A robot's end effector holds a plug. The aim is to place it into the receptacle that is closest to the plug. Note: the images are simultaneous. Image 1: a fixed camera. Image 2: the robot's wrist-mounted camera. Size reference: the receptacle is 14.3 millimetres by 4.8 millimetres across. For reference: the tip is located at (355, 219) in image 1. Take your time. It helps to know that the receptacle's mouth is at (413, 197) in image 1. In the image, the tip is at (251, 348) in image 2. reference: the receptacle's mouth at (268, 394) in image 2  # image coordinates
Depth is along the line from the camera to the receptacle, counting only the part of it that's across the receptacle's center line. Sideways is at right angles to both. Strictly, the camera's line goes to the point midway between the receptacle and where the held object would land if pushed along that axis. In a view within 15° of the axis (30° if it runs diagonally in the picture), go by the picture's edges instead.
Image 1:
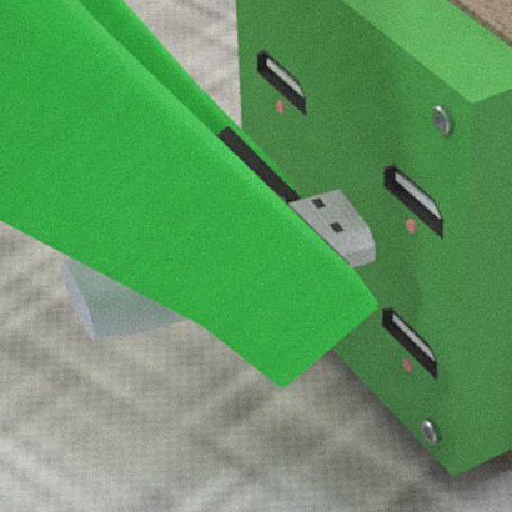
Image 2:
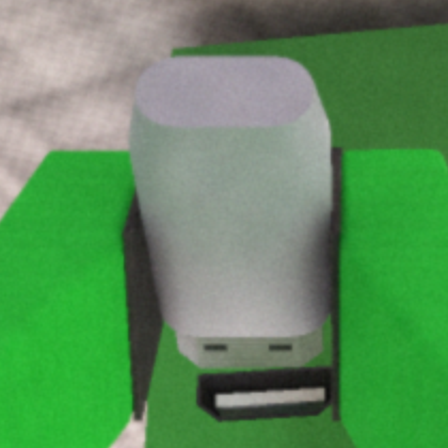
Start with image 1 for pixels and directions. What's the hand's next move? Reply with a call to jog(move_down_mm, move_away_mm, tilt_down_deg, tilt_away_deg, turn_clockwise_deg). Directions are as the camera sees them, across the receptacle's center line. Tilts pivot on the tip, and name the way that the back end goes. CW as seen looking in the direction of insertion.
jog(0.0, 0.0, 5, -6, 0)
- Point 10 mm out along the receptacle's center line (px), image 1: (354, 220)
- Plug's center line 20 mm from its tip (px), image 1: (224, 257)
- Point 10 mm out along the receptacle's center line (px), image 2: (250, 348)
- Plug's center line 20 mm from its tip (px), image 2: (239, 239)
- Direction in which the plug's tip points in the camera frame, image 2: [0.00, 0.53, 0.85]
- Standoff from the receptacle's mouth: 9.9 mm
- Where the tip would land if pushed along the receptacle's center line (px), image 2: (269, 393)
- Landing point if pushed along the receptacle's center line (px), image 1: (412, 197)
